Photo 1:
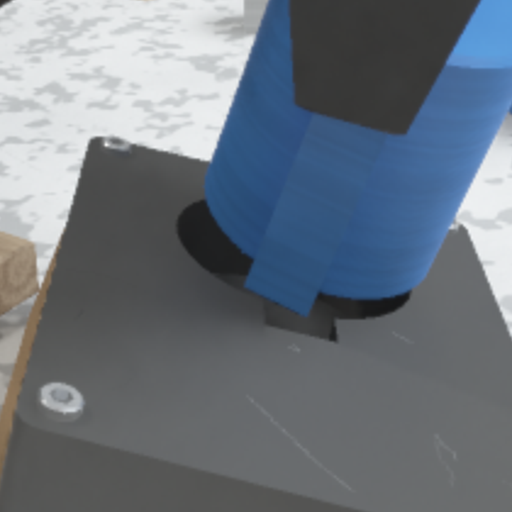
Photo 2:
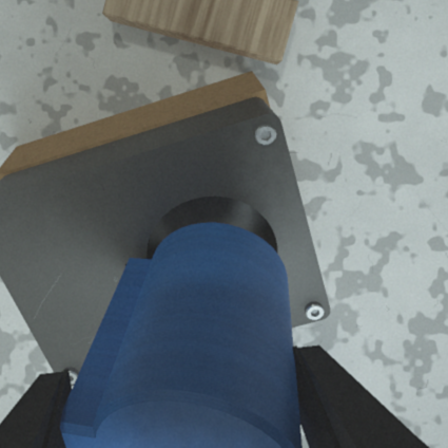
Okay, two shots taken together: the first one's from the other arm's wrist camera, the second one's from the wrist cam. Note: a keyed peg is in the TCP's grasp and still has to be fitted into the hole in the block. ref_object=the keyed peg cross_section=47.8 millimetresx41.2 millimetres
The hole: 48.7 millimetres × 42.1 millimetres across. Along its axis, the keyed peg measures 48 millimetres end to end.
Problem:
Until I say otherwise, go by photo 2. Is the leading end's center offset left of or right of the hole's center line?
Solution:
right
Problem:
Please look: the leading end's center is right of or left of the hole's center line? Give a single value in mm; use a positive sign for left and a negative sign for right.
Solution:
-1
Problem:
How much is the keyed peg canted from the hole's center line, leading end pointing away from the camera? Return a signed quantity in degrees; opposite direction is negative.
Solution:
-6
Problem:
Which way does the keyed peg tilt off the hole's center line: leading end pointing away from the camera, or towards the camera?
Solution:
towards
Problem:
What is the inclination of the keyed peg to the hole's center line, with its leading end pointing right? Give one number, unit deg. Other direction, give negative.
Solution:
11
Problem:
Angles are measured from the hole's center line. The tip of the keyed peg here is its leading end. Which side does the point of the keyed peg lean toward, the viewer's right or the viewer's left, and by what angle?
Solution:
The viewer's right, 11°
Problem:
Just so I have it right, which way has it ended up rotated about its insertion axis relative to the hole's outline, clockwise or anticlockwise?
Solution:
Clockwise
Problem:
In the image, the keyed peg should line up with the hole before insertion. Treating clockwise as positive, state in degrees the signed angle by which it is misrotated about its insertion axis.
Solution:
+15°
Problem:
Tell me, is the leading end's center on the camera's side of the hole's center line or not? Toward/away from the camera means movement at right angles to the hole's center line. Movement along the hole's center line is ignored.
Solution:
no
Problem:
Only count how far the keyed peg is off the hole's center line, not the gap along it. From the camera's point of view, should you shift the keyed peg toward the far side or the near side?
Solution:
The near side
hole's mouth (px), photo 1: [292, 252]
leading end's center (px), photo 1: [315, 219]
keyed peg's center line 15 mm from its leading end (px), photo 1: [343, 152]
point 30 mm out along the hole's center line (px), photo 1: [336, 97]
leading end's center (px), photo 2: [218, 275]
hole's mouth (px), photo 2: [212, 255]
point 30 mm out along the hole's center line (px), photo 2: [220, 331]
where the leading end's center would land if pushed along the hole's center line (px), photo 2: [216, 261]
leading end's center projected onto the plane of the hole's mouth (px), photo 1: [305, 253]
